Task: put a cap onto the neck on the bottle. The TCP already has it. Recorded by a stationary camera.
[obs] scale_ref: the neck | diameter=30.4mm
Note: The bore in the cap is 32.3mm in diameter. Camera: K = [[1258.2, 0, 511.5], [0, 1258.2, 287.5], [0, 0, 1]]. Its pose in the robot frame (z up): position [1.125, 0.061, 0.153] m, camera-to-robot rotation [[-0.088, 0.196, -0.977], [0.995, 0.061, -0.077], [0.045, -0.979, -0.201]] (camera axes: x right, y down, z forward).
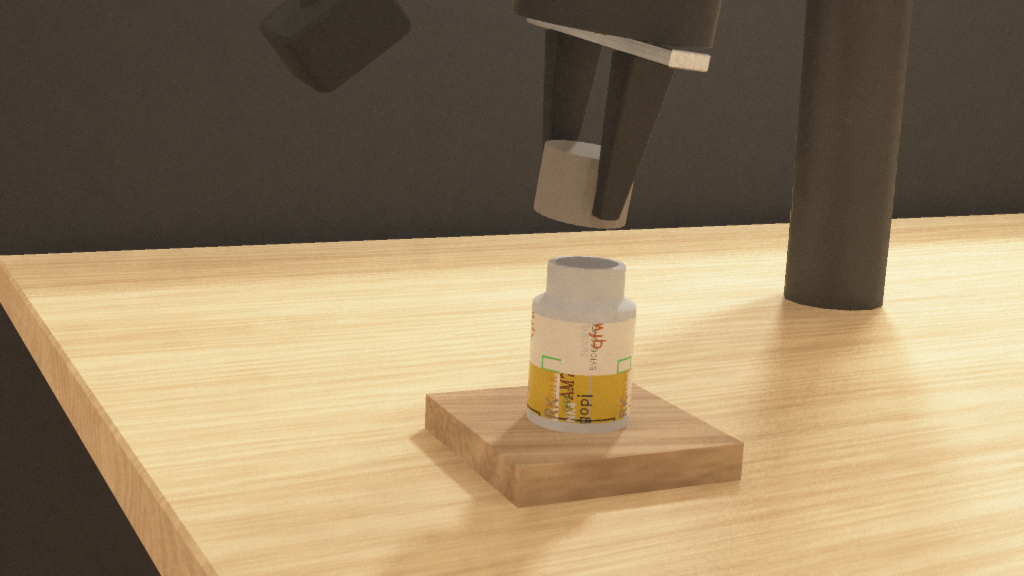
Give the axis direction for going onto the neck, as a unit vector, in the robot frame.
[0.00, 0.00, -1.00]
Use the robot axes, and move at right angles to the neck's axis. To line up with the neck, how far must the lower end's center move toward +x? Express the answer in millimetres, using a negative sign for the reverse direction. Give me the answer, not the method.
7.0
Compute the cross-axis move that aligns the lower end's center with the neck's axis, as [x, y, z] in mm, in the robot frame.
[7.0, 4.1, 0.0]
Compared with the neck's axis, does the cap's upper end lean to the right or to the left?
Right
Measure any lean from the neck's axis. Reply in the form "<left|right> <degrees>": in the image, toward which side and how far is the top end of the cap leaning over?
right 7
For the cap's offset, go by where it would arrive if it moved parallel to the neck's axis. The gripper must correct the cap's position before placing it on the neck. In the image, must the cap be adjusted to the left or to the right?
To the right
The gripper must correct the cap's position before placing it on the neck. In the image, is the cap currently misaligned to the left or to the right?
To the left
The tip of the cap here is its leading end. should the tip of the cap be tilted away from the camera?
no
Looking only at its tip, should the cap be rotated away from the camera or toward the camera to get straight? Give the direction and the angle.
Toward the camera, 4°
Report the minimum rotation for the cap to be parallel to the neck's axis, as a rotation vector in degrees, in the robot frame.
[7, -3, 0]
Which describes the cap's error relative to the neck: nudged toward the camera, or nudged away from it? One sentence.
It's nudged away from the camera.
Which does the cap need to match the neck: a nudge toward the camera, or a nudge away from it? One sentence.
It needs a nudge toward the camera.
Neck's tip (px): (586, 262)
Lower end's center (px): (579, 215)
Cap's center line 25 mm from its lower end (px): (591, 153)
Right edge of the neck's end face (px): (624, 264)
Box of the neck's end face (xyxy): [549, 255, 624, 269]
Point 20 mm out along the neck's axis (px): (589, 211)
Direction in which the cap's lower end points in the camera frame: [-0.17, 0.95, 0.27]
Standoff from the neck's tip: 17.0 mm
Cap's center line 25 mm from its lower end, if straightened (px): (582, 151)
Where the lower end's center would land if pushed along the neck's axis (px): (576, 258)
